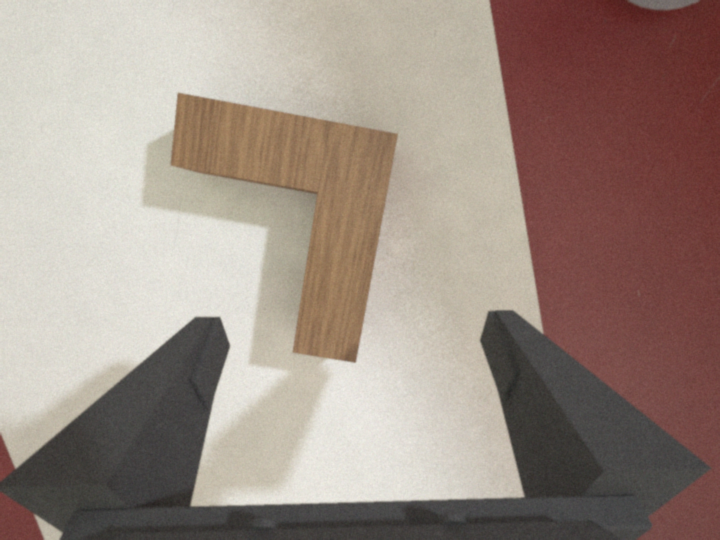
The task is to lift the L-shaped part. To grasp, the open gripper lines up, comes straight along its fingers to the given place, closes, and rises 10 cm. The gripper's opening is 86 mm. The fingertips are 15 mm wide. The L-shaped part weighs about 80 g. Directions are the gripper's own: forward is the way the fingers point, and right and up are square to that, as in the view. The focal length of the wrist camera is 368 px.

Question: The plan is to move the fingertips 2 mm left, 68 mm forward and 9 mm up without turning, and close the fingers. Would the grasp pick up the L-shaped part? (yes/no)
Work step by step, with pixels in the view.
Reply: Open fingertips: (256, 208) and (441, 204)
Their height above the table: 13 mm
Way in: clear.
The fingers overlap it by 21 mm from their tips.
Width at the pads: 33 mm
Once gripped, the pads press on it about 10° from head-on.
Weight: about 80 g
Center of mass: (312, 209)
The pads can hold that.
Answer: yes
